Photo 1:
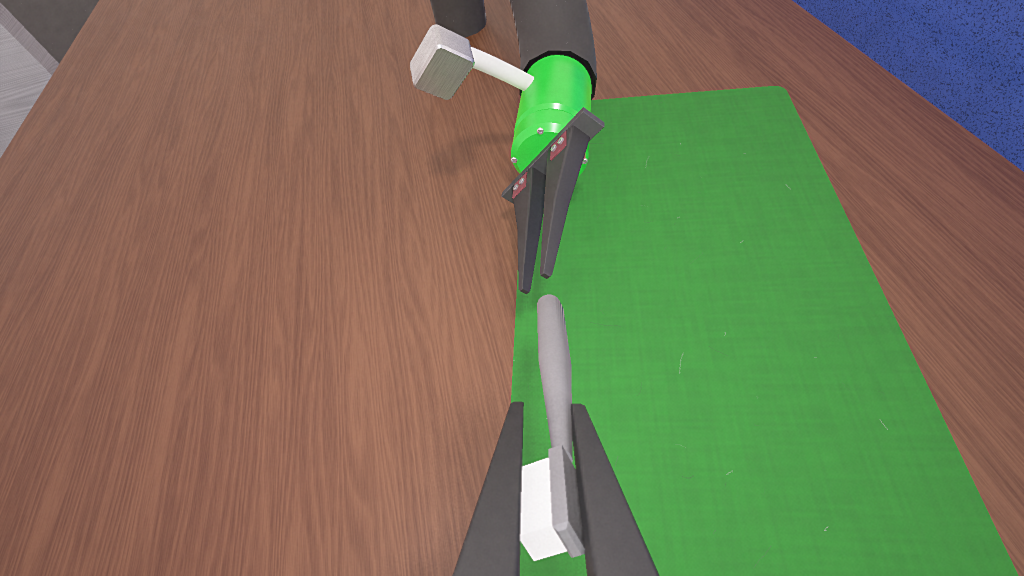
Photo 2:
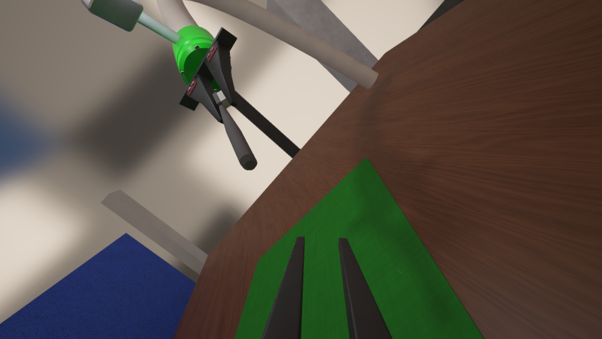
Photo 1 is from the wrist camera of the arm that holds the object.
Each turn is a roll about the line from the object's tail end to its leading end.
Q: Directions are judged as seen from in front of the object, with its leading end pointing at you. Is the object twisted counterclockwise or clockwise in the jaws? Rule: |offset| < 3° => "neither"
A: clockwise
